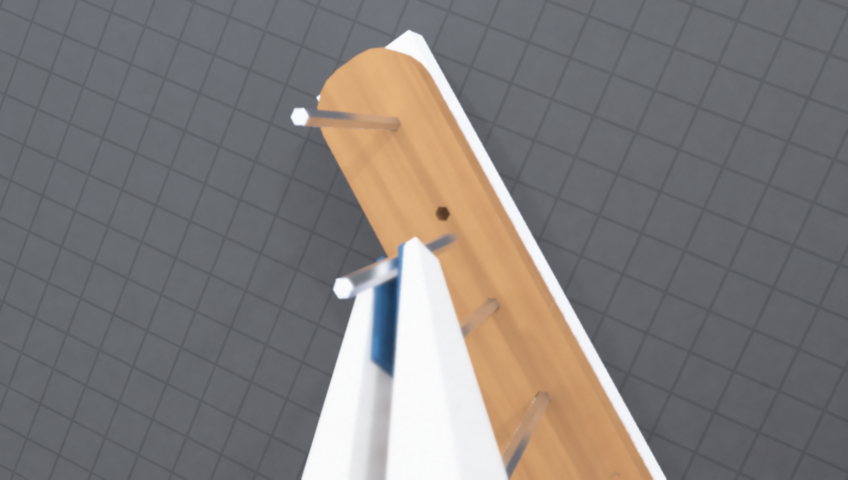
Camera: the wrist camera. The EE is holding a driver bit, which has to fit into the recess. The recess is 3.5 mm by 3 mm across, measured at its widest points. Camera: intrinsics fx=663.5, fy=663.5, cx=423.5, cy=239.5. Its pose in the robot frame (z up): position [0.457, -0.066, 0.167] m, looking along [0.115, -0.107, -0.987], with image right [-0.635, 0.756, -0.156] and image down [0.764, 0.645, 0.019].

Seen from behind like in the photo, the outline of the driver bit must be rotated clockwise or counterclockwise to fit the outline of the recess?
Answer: clockwise
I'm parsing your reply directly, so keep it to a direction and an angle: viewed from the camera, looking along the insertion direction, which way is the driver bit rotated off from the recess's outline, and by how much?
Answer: counterclockwise 6.6°
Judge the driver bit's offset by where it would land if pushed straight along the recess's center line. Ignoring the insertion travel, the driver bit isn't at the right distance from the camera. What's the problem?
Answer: It's too close to the camera.
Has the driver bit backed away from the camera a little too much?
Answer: No
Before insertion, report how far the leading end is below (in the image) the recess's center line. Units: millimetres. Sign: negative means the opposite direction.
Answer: +5.6
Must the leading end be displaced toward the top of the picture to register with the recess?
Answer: yes
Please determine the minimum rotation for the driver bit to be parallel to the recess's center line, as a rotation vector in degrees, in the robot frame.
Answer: [-1, -3, 0]
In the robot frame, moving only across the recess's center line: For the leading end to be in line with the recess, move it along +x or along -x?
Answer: +x
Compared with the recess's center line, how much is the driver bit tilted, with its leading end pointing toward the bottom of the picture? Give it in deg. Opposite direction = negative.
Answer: -0.9
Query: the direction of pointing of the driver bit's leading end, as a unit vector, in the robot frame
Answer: [-0.27, 0.10, -0.96]
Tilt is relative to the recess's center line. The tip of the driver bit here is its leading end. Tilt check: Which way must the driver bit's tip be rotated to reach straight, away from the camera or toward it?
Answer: The tip must be rotated 2.8° away from the camera.
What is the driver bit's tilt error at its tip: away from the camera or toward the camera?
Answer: The tip is off by 2.8° toward the camera.
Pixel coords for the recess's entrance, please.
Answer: (442, 213)
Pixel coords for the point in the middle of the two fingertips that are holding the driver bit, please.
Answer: (400, 260)
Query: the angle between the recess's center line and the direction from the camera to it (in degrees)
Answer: 20.3 degrees
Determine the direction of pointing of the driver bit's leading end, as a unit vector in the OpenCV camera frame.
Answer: [0.40, -0.16, 0.90]
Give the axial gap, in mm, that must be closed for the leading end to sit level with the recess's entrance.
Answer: 11.4 mm
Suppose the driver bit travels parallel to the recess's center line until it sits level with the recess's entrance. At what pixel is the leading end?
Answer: (468, 232)
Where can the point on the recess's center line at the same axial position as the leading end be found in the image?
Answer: (423, 219)
